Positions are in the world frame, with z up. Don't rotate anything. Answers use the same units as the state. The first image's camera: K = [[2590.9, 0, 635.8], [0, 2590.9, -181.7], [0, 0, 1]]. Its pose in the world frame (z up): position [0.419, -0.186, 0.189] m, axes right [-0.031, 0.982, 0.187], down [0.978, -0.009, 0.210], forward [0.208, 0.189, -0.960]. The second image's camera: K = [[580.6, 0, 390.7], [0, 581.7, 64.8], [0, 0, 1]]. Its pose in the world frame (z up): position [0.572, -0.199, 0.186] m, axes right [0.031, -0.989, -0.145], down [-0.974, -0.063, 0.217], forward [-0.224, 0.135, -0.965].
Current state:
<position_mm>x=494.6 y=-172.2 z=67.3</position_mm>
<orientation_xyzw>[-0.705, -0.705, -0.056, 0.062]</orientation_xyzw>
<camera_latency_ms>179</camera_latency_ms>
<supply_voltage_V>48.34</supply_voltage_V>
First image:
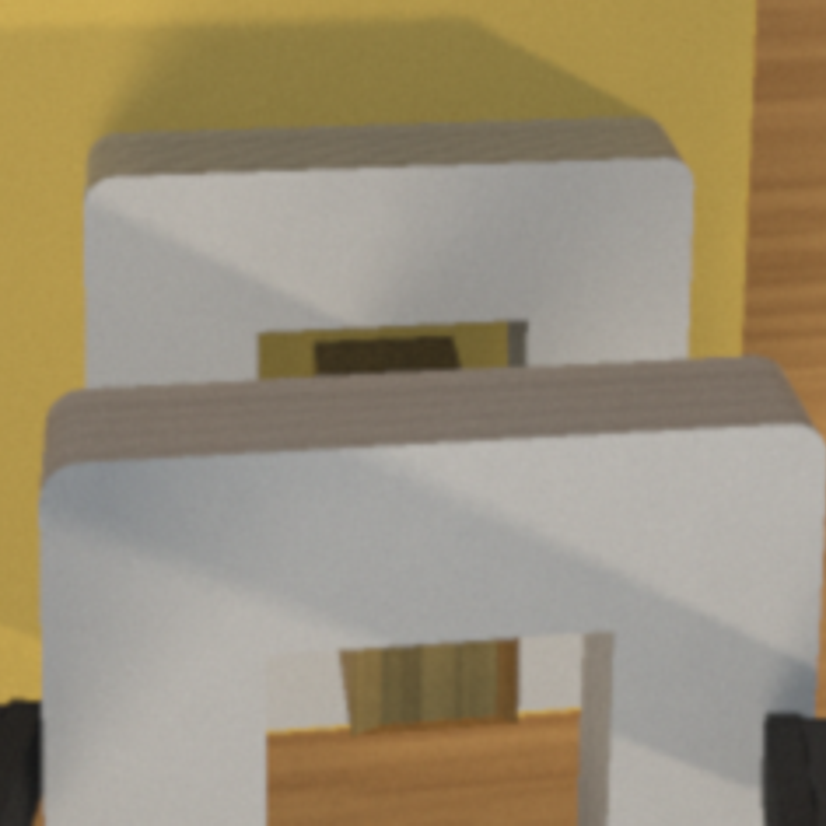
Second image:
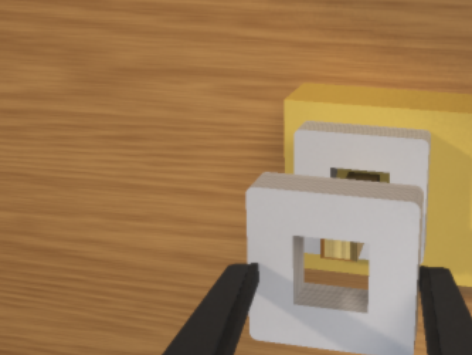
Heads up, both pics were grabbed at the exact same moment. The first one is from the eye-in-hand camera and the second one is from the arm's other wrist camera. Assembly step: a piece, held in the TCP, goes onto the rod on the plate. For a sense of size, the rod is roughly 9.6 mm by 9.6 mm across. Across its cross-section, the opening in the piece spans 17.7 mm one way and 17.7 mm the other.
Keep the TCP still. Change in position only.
x=0.0 y=0.0 z=0.0

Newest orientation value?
[-0.705, -0.705, -0.056, 0.062]

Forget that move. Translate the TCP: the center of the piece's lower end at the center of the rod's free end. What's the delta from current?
x=-0.2 y=1.4 z=-3.6
